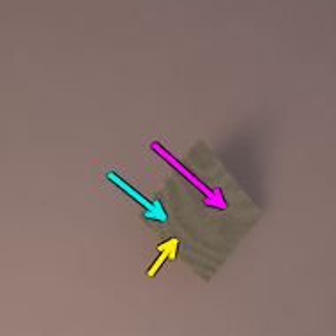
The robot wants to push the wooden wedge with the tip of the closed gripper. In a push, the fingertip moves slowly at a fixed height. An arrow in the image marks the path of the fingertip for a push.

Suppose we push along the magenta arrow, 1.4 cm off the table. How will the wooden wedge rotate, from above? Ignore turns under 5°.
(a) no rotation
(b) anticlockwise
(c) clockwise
c
